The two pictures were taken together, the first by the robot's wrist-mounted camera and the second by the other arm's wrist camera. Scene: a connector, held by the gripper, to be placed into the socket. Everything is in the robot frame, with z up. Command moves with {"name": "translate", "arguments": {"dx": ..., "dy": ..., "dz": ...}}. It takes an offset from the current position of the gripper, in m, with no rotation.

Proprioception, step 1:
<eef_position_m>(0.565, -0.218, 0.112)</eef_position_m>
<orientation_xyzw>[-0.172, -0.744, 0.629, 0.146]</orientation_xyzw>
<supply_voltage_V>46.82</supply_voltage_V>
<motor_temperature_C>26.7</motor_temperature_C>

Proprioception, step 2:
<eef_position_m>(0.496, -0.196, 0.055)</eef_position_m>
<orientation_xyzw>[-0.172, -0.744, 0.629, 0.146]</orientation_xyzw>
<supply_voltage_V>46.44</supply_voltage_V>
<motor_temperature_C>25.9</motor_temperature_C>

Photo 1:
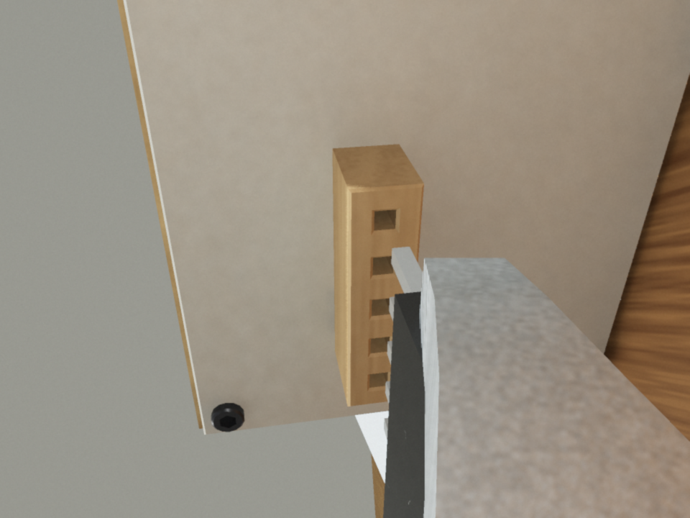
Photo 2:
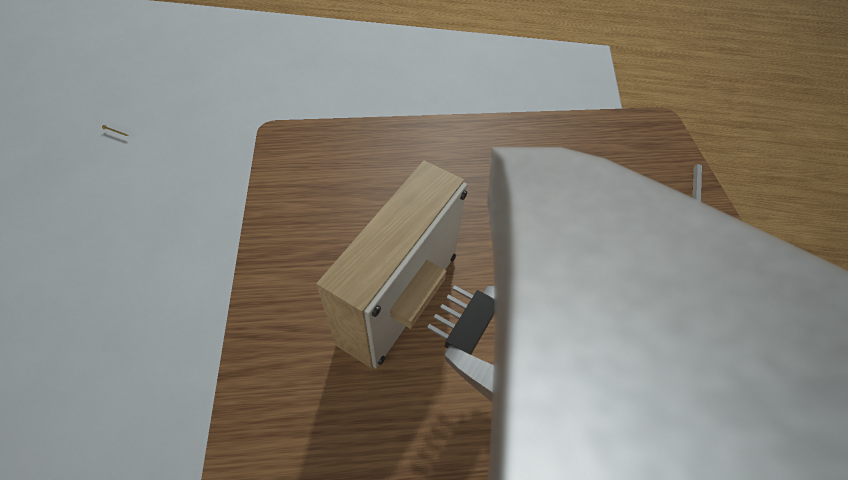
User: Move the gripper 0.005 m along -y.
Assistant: {"name": "translate", "arguments": {"dx": 0.000, "dy": -0.005, "dz": 0.000}}

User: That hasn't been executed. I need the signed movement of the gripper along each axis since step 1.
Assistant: (-0.069, 0.022, -0.057)
